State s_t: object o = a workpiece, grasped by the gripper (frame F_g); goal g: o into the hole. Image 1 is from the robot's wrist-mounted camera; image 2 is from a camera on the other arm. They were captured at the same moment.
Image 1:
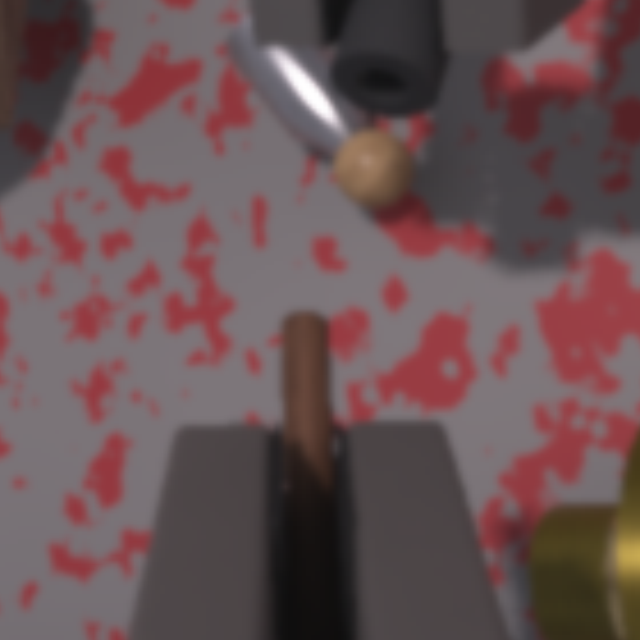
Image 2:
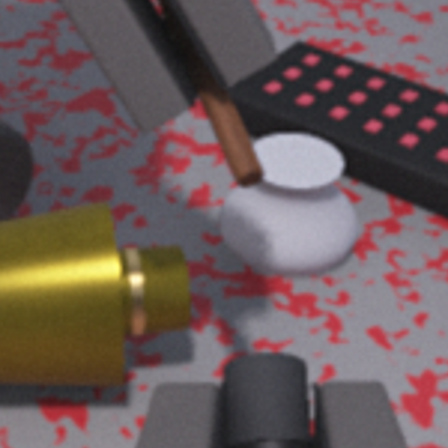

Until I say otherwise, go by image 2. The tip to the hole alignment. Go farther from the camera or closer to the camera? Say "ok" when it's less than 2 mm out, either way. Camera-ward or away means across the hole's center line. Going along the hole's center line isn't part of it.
ok
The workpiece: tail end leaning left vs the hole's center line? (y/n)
Yes
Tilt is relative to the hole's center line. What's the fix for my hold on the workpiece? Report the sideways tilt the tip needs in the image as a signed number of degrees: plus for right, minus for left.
-17°
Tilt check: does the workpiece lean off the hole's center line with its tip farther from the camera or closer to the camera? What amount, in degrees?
6 deg closer
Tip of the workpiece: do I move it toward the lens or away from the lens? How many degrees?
Away from the lens, 6°
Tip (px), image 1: [304, 320]
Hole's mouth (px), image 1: [382, 86]
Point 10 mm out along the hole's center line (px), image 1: [360, 151]
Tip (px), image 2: [251, 179]
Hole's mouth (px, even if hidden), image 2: [264, 364]
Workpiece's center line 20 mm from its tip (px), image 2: [214, 96]
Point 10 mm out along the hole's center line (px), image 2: [260, 306]
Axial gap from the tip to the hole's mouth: 33.9 mm
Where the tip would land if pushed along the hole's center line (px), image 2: [264, 364]
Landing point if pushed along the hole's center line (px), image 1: [382, 86]
